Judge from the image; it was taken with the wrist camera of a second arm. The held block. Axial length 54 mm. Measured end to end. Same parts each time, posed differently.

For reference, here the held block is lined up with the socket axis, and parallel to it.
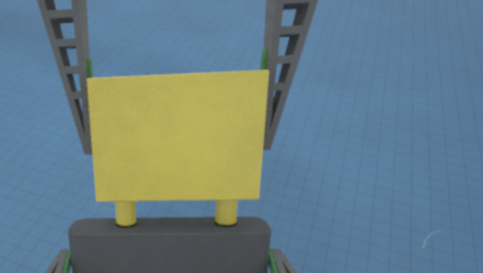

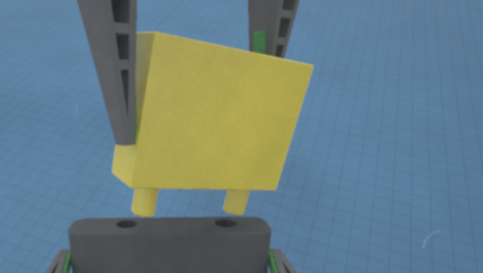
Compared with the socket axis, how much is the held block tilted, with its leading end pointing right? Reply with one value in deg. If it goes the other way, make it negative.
-11

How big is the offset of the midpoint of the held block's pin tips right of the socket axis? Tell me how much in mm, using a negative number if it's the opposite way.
5.5

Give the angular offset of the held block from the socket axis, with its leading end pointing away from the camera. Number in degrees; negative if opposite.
0

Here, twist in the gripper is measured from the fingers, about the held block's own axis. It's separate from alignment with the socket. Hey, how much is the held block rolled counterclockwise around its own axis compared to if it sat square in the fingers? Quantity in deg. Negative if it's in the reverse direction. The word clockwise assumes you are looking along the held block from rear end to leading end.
-13

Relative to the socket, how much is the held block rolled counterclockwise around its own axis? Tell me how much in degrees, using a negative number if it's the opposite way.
29
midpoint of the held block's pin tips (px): (190, 212)
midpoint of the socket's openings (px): (175, 223)
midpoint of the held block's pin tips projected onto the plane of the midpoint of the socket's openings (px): (190, 232)
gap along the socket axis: 7.8 mm

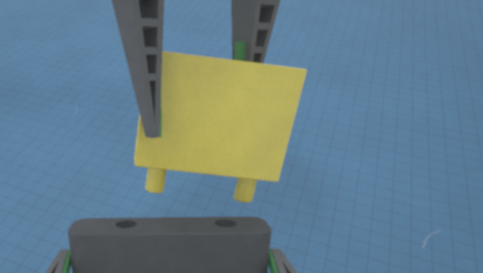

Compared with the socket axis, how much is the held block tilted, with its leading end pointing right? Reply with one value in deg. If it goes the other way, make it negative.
-9

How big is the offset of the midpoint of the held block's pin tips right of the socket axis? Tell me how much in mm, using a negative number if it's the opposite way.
9.2

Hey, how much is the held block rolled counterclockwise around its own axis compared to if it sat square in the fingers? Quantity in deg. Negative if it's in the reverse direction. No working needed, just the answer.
-30

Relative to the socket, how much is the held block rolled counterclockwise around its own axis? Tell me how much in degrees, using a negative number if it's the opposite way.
6
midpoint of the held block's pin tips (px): (198, 195)
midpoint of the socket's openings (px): (175, 223)
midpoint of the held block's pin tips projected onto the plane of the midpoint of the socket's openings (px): (198, 207)
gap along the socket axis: 5.4 mm

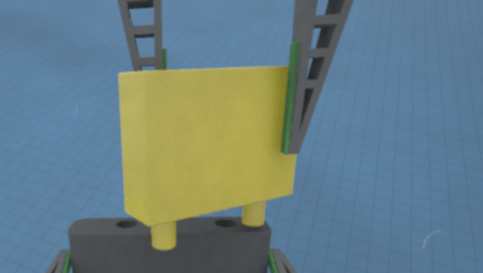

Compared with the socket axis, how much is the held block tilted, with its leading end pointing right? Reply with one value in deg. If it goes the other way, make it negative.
0

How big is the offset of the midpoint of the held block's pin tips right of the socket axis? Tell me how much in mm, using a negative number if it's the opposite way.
13.0

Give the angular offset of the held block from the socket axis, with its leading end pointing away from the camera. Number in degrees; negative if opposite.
0

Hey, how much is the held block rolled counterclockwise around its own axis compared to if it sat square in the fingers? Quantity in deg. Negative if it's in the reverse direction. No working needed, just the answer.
31

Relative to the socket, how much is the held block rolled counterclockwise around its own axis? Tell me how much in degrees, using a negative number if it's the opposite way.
32
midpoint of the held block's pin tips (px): (210, 234)
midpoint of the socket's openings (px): (175, 223)
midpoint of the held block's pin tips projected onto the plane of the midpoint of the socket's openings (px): (210, 237)
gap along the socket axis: 1.3 mm

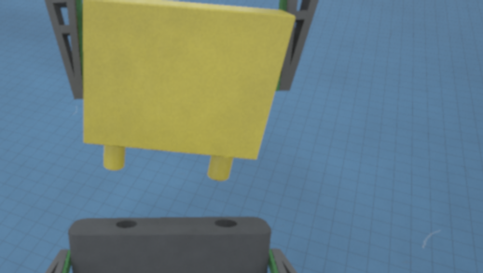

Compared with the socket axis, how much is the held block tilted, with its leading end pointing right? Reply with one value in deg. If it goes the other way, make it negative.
-7

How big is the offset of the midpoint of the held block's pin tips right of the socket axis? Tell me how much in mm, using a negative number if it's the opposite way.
-3.6

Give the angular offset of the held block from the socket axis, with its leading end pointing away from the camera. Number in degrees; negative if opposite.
13

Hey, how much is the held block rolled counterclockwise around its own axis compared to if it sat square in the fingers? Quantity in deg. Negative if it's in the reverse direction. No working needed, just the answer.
-1

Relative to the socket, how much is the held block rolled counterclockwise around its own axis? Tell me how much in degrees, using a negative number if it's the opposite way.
0
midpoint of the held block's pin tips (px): (165, 171)
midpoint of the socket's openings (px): (175, 223)
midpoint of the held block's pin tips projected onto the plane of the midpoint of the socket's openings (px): (166, 224)
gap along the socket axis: 20.9 mm

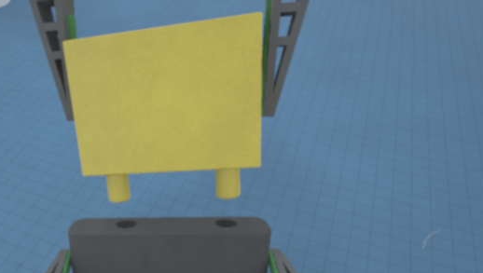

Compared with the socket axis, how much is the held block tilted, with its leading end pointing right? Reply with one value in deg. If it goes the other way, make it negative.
4

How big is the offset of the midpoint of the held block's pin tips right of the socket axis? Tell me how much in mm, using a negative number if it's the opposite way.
-1.2

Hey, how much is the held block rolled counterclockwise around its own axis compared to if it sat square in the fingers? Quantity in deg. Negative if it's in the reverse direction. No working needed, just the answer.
0

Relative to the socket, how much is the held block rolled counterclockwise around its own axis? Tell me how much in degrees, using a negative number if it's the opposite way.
-8
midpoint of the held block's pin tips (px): (172, 198)
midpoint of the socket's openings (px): (175, 223)
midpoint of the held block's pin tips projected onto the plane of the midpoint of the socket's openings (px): (172, 233)
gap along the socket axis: 13.3 mm

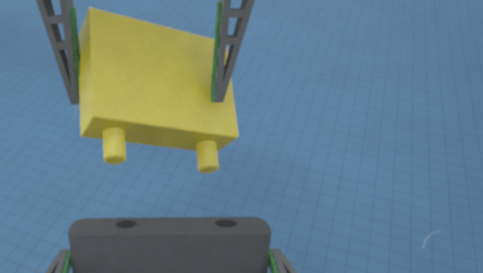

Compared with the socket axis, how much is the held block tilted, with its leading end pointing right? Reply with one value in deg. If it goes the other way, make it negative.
4

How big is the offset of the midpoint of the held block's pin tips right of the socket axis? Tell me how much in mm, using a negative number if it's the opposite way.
-4.0

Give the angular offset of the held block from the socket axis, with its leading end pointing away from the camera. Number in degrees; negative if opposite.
-33

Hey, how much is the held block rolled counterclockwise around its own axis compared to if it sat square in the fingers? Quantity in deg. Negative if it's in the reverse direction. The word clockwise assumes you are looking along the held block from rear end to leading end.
27

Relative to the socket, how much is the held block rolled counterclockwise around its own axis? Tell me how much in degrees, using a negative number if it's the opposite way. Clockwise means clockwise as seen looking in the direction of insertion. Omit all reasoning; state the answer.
29
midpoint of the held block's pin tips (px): (164, 165)
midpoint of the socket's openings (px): (175, 223)
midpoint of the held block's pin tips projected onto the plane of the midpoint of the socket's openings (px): (164, 224)
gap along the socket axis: 23.2 mm

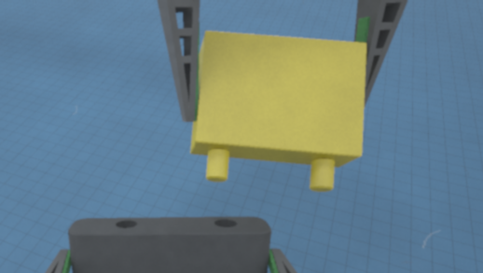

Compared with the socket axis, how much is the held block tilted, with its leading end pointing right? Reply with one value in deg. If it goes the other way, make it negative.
-2

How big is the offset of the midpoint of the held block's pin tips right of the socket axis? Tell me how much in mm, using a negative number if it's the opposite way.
33.8

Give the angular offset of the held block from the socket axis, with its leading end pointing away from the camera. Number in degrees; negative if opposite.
-28

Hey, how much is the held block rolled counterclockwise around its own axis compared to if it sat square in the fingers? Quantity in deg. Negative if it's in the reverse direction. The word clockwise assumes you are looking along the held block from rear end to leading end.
-9

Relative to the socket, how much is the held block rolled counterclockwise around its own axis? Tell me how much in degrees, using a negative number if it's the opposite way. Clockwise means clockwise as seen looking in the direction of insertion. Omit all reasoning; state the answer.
2
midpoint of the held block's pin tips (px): (268, 185)
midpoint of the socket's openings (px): (175, 223)
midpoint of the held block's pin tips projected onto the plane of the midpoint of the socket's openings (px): (265, 221)
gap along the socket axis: 14.5 mm
